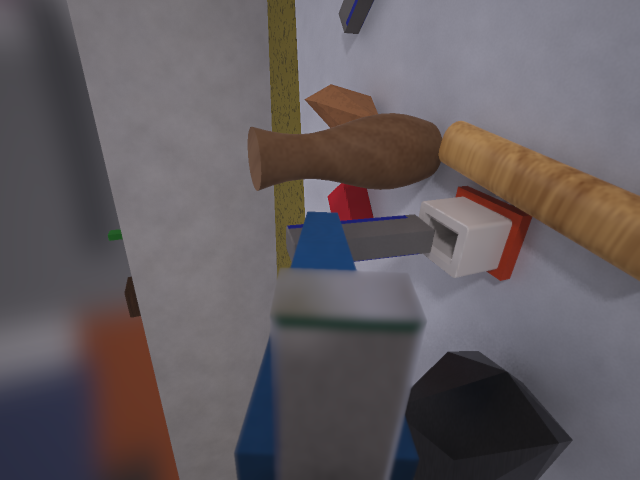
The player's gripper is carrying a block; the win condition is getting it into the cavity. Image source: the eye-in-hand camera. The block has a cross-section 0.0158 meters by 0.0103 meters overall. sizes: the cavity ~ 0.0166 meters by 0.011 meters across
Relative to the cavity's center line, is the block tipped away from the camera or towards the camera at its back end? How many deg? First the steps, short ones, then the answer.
Tip at (423, 232)
50 mm back along its center line: (307, 244)
If it were straight, that would be at (311, 250)
The difference has a component of 4.4 px away from the camera
At about 0.84 px/mm, that's 4.4 / 0.84 = 5.2 mm
Its back end leans asin(5.2 / 50) = 6° that way, so its tip points towards the camera
So: Away, 6°

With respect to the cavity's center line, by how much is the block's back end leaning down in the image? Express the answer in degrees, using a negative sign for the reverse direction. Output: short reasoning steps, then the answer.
Tip at (423, 232)
50 mm back along its center line: (307, 244)
If it were straight, that would be at (311, 250)
The difference has a component of 6.2 px up in the image
At about 2.66 px/mm, that's 6.2 / 2.66 = 2.3 mm
Its back end leans asin(2.3 / 50) = 3° that way, so its tip points down in the image
So: -3

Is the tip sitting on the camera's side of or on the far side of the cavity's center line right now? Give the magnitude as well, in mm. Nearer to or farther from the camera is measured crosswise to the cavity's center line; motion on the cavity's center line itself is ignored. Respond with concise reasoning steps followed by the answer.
Tip at (423, 232), cavity at (437, 238)
Gap along the axis ≈ 2.2 mm
Pushed straight in, it lands at (427, 232)
Its miss has a component of 8.3 px away from the camera
Scale that way ≈ 1.57 px/mm
Offset = 8.3 / 1.57 = 5.3 mm
So: Far side, 5.3 mm

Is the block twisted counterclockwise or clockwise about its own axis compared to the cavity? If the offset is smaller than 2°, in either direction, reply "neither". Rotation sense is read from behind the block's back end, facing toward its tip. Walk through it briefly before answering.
Across its tip, its midline runs from (421, 242) to (425, 222)
Matched to the cavity, that would run from (421, 242) to (425, 222)
So it's rolled about 0°
So: neither
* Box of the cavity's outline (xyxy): [422, 217, 454, 259]
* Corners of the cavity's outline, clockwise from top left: (427, 217), (454, 235), (448, 259), (422, 241)
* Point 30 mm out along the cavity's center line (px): (372, 248)
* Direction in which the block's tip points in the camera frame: [0.96, -0.10, 0.24]
